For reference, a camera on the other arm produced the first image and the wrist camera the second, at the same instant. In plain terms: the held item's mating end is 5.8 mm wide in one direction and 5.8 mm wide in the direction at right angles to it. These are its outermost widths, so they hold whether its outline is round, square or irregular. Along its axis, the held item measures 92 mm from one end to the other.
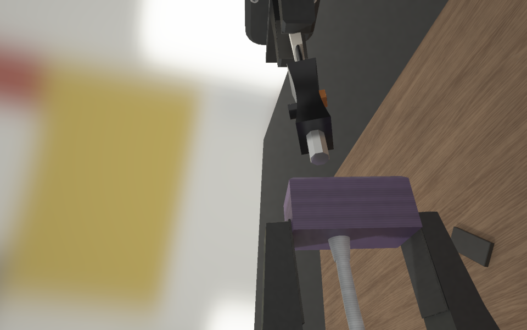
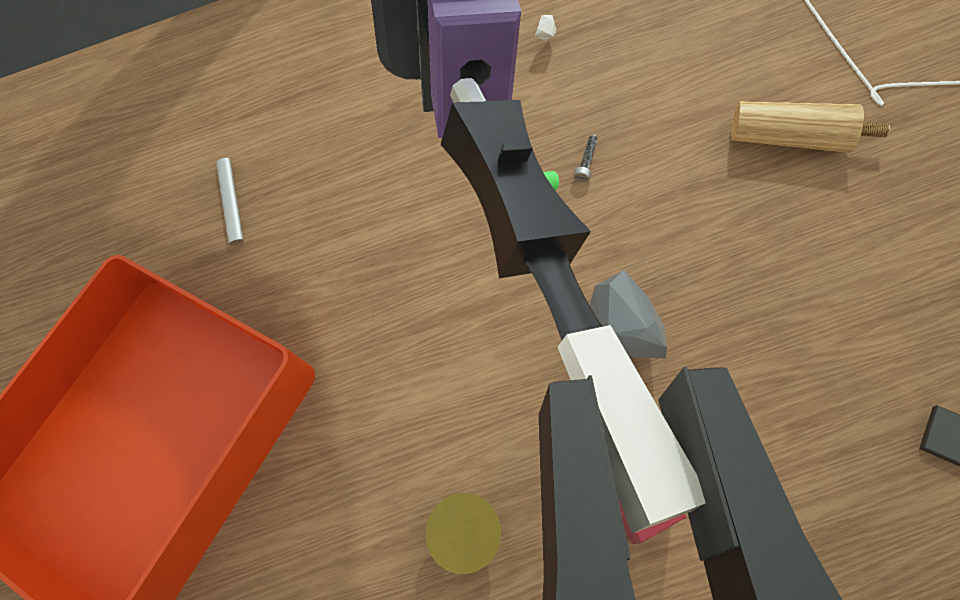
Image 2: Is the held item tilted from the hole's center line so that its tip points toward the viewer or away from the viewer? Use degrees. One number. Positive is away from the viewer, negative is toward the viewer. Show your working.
If it were straight, the held item would be seen about 43° from end-on
It's seen about 46° from end-on
Its back end leans 46 - 43 = 3° away from the viewer, so its tip points toward the viewer
Answer: -3
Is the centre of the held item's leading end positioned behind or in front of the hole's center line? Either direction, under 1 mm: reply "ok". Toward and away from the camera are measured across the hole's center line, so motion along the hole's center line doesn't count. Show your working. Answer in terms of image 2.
Image 2: tip at [463, 89], hole at [475, 73]
Image 1: tip at [319, 158], hole at [331, 188]
Let g be the gap along the axis, d the offset away from image 2's camera, and s the offset to the right in image 2
s ≈ -3.2 mm
In image 2 it looks 2.6 mm out along the axis: 0.67 g + 0.74 d + 0.01 s = 2.6
In image 1 it looks 9.3 mm out along the axis: 0.9 g - 0.19 d - 0.39 s = 9.3
Solving: g = 8.1 mm, d = -3.8 mm
Answer: In front
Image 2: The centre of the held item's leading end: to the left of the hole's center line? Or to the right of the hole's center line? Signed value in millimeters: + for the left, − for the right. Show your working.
Tip at [463, 89], hole at [475, 73]
Gap along the axis ≈ 8.2 mm
Pushed straight in, it lands at [458, 62]
Its miss has a component of 14.5 px to the left
Scale that way ≈ 4.59 px/mm
Offset = 14.5 / 4.59 = 3.2 mm
Answer: 3.2
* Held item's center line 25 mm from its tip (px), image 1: [309, 107]
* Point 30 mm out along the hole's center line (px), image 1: [319, 111]
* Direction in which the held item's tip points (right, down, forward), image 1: [0.04, 0.74, -0.67]
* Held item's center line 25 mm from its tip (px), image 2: [506, 177]
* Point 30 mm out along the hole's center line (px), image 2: [498, 177]
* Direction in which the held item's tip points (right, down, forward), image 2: [-0.34, -0.83, 0.45]
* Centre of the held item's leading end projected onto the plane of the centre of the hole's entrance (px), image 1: [323, 182]
